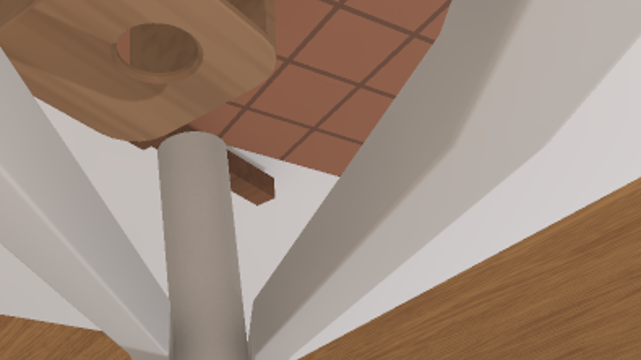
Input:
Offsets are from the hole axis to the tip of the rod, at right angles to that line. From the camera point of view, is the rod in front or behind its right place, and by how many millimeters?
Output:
Behind, 15.1 mm

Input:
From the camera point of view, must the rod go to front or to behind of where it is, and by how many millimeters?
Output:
To front, 15.1 mm

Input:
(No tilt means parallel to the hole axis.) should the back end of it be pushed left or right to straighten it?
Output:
left

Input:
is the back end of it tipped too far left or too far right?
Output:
right

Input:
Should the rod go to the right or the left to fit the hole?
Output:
It should go to the left.
